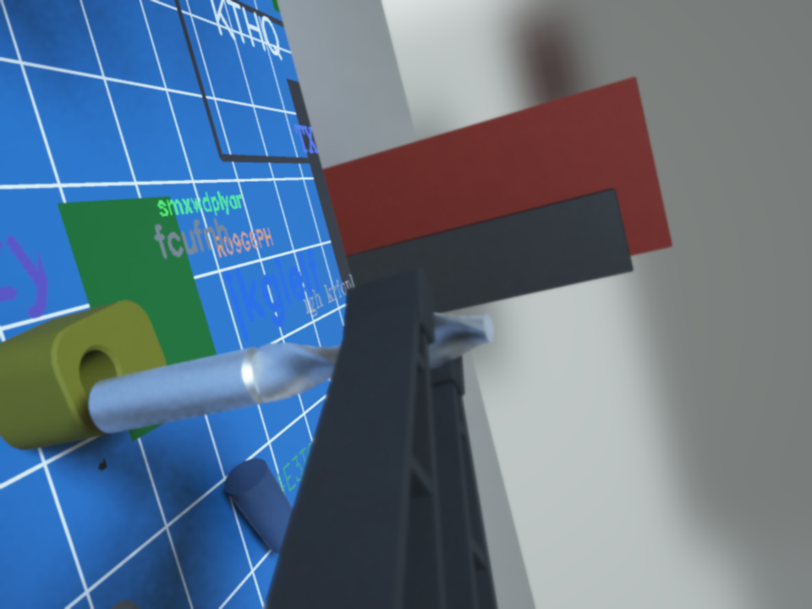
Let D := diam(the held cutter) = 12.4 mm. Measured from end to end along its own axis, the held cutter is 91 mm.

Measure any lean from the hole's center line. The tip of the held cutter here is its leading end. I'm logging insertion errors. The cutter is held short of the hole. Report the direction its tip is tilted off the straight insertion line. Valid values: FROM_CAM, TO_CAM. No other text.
TO_CAM

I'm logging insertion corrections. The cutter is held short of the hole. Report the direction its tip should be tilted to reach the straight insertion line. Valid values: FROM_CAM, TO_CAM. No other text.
FROM_CAM

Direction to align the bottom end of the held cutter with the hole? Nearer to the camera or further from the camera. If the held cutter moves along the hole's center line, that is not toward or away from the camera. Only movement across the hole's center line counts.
Further

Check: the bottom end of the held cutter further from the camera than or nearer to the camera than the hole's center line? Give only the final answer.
Nearer

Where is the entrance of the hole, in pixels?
(101, 374)

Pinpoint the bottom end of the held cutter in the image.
(103, 407)

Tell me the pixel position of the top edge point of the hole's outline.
(96, 348)

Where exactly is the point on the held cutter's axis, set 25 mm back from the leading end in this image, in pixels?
(198, 387)

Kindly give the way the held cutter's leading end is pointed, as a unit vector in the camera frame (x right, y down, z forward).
[-0.94, 0.21, 0.25]

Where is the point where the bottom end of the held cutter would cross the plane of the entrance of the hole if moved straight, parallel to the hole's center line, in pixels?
(74, 413)
